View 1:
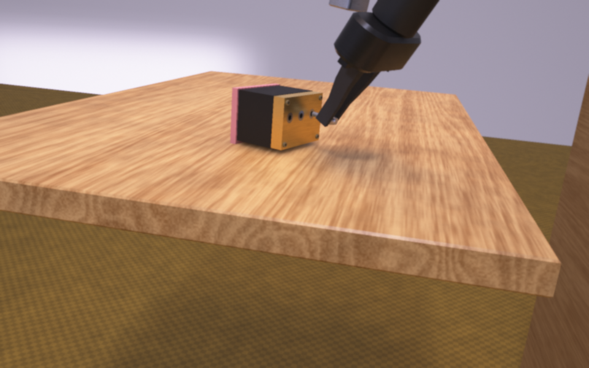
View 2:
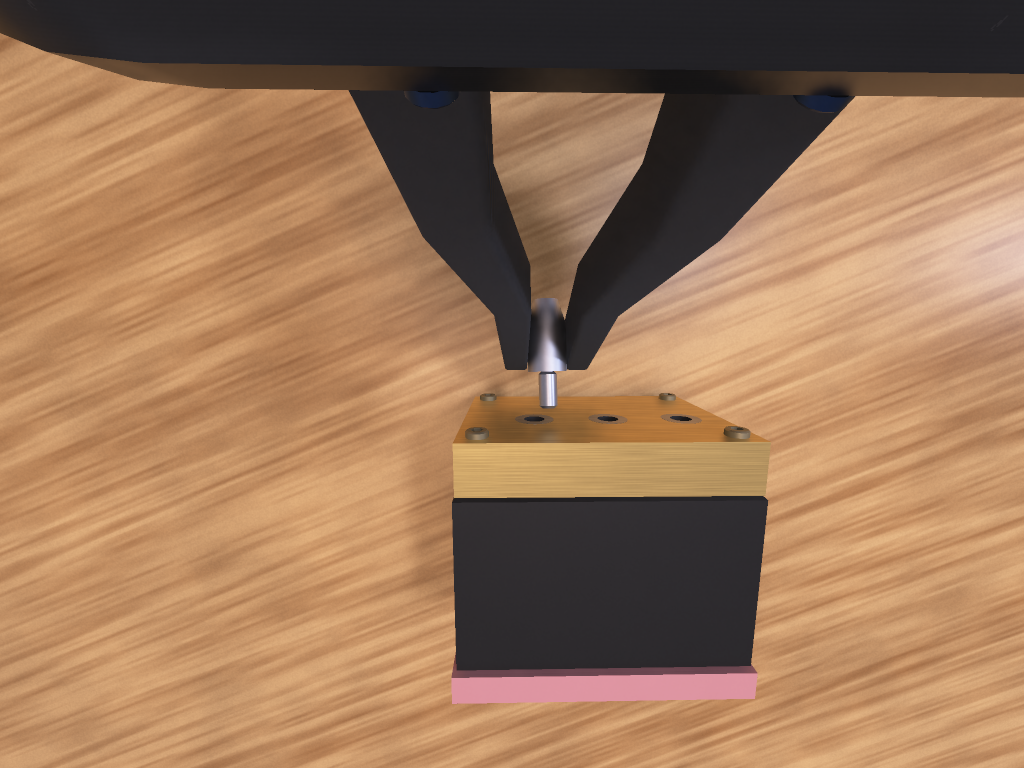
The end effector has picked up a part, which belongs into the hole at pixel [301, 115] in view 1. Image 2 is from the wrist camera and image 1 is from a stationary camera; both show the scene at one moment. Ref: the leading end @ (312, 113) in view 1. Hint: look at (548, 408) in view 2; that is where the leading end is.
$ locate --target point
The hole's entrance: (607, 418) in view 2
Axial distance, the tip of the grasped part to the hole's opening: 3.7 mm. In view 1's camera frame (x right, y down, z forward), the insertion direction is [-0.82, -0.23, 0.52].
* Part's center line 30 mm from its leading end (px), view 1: (334, 121)
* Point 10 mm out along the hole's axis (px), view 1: (308, 117)
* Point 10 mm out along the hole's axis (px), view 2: (608, 386)
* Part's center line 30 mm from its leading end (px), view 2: (545, 307)
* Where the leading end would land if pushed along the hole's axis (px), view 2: (548, 420)
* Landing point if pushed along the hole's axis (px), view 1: (309, 113)

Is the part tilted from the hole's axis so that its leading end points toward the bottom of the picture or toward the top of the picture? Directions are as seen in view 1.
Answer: Up

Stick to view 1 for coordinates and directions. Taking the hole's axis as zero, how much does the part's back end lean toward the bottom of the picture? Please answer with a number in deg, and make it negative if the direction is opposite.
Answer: 7

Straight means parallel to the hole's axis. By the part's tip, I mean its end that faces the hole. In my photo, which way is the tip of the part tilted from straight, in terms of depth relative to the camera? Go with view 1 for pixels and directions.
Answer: Toward the camera

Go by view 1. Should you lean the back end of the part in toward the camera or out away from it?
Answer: toward

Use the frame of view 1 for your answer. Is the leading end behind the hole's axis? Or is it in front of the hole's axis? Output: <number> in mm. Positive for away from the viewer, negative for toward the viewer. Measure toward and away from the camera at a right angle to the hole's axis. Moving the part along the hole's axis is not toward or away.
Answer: 18

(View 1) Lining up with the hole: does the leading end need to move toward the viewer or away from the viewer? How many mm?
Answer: Toward, 18 mm
